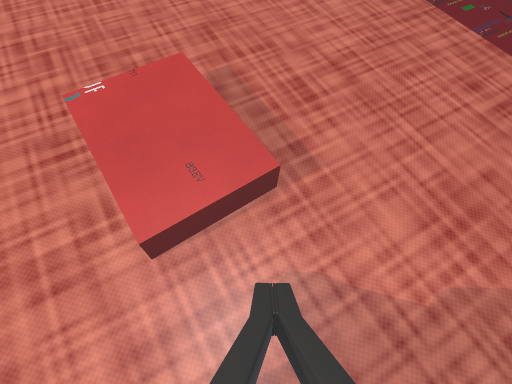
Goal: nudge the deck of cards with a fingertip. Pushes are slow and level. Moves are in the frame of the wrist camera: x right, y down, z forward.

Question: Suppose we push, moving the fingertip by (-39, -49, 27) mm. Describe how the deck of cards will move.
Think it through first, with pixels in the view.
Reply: The push goes from (271, 293) to (184, 166).
In the view, it goes mostly up.
The center of mass is at (169, 141).
The push's line passes through the center of mass.
Pushing up, through the center of mass, slides it with almost no turn.
Answer: It slides along with almost no turn.

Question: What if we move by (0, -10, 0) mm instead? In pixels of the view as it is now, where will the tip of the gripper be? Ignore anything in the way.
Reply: (271, 267)
